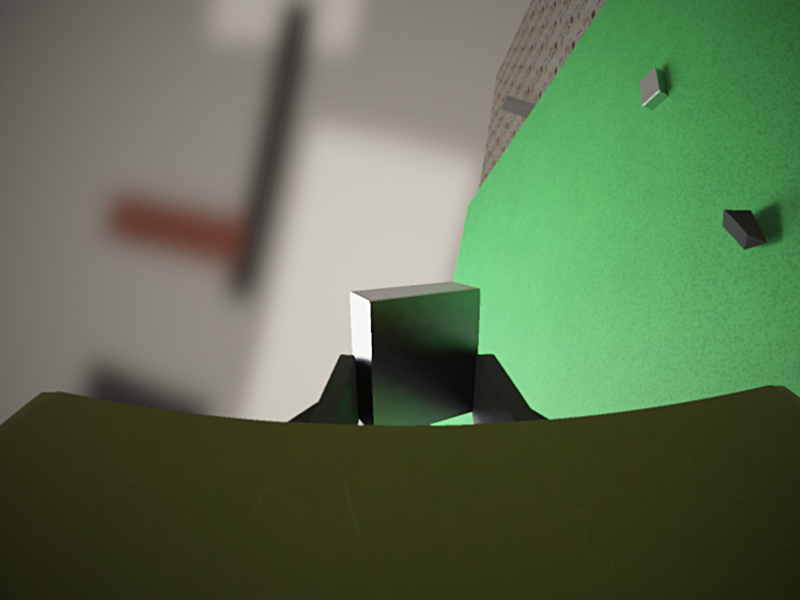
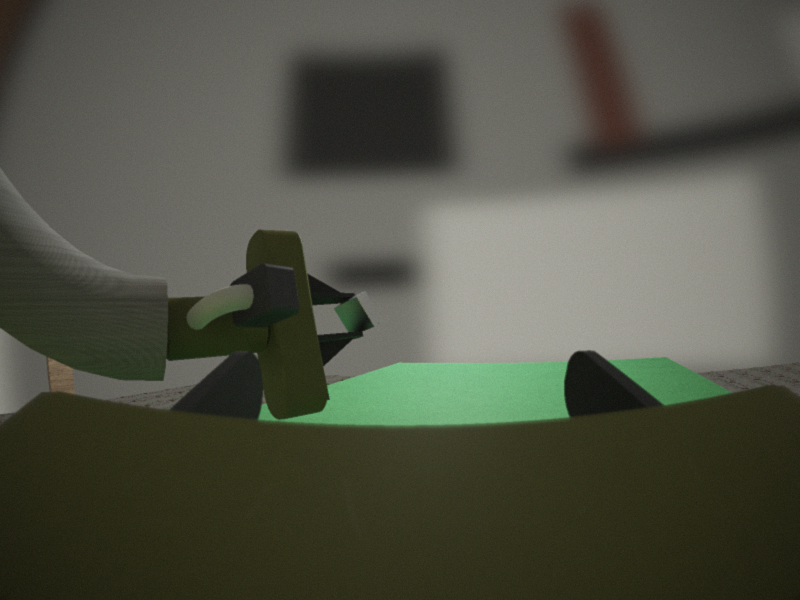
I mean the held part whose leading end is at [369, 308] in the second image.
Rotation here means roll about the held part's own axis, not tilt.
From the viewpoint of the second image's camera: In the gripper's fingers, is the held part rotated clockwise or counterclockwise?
counterclockwise

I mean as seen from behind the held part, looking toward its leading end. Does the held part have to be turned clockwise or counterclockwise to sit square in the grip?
counterclockwise

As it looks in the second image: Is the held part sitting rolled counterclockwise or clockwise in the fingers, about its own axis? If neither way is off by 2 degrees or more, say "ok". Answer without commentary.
counterclockwise

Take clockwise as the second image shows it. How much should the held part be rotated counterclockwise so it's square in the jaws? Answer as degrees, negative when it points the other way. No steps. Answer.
-26
